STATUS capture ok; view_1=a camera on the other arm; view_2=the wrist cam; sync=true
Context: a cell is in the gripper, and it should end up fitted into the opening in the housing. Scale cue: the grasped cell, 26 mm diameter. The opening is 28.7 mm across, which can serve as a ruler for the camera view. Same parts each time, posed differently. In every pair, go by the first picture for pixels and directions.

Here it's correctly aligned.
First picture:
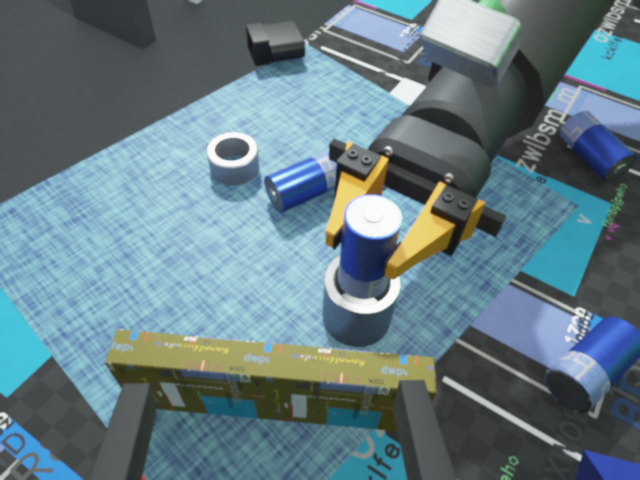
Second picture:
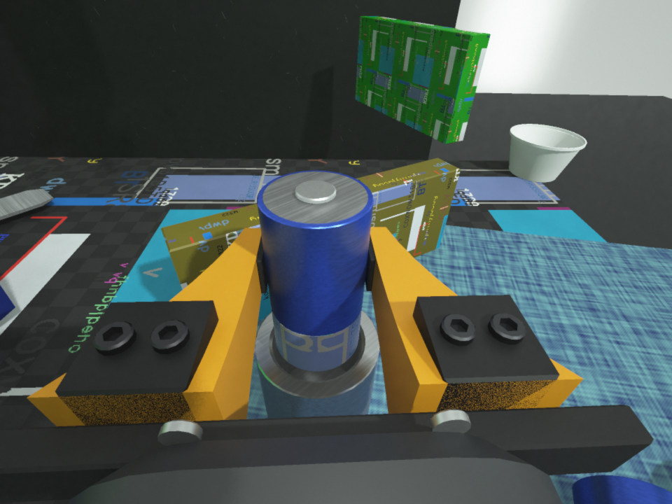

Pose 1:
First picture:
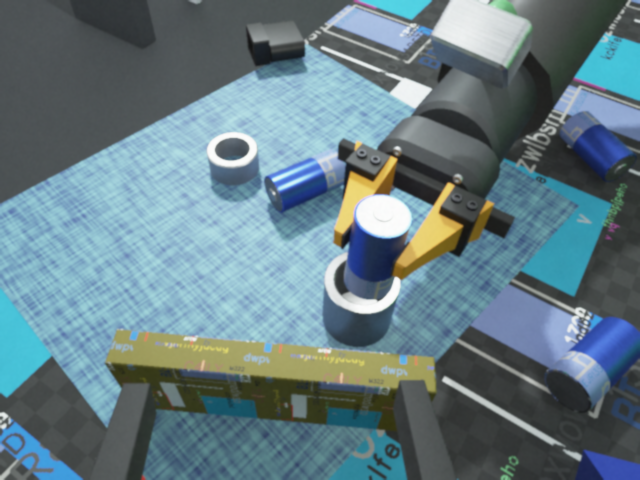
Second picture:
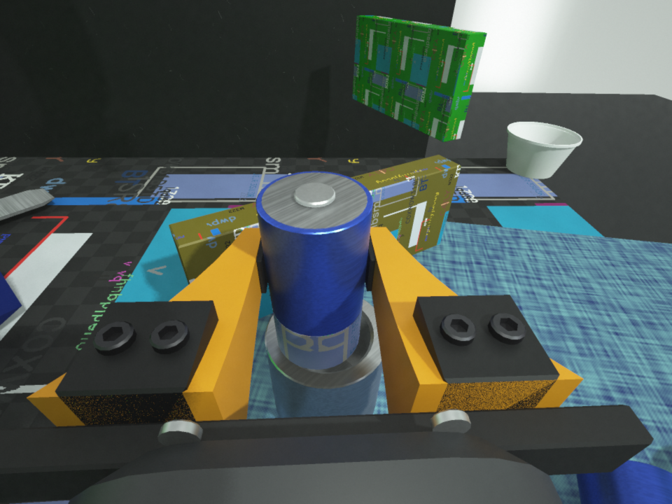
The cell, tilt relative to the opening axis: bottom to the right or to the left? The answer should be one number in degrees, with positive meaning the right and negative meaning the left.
-1
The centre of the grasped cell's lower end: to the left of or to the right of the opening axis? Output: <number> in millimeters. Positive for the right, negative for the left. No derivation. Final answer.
3.1
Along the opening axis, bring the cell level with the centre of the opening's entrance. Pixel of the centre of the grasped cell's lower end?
(368, 280)

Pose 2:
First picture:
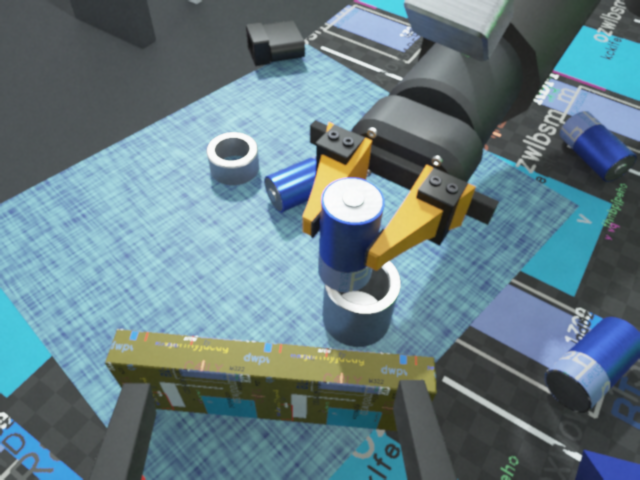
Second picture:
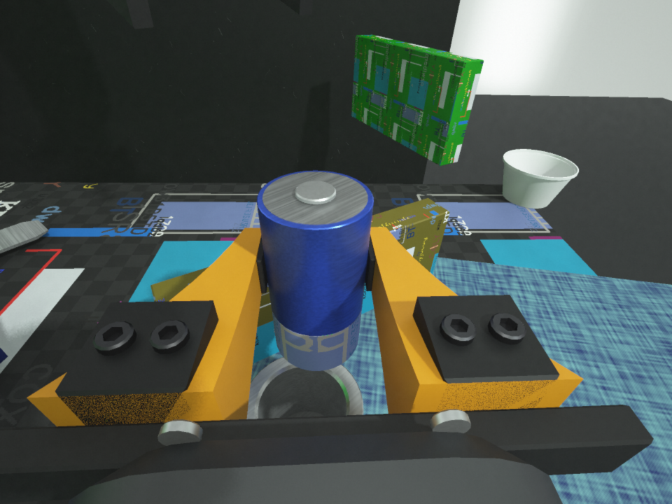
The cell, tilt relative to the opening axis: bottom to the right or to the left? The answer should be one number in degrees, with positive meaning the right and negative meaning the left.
0
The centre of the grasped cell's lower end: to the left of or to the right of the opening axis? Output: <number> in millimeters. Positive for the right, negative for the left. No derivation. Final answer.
-9.5
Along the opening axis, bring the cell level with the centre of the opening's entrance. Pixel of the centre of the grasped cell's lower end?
(342, 291)

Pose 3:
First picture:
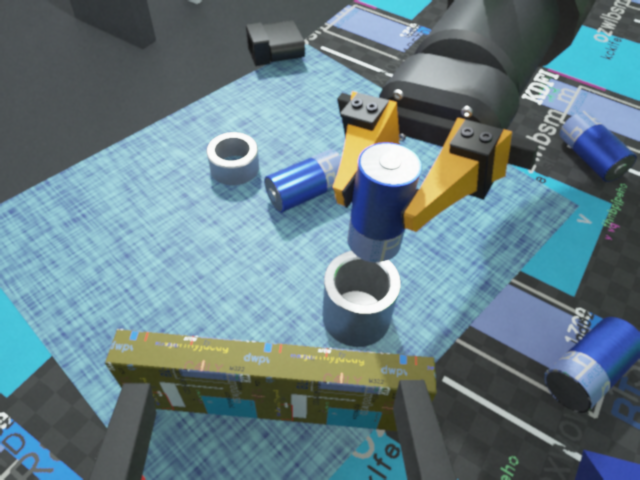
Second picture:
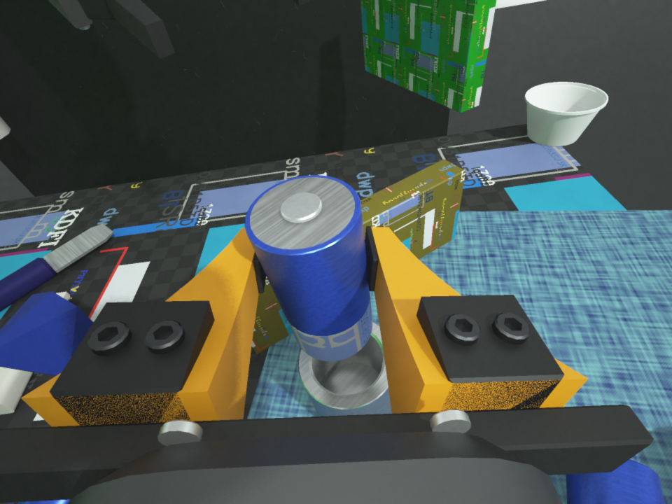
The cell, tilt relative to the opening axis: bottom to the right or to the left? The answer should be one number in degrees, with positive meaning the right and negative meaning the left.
-1
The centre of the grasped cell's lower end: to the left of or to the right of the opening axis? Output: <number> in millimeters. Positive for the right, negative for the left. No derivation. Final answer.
2.4
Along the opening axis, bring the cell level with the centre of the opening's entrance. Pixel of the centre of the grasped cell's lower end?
(367, 277)

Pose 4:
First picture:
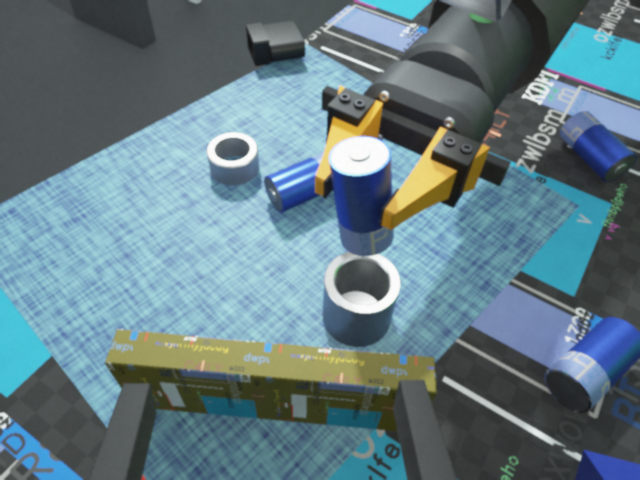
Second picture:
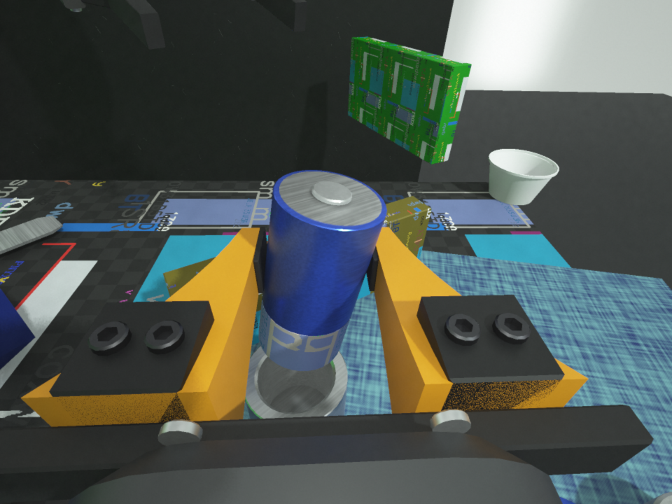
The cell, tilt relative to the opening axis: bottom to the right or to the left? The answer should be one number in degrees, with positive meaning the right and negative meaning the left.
10
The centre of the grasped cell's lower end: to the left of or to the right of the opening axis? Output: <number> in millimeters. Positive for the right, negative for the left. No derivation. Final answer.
-1.2
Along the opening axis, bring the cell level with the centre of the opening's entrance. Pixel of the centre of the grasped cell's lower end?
(361, 271)
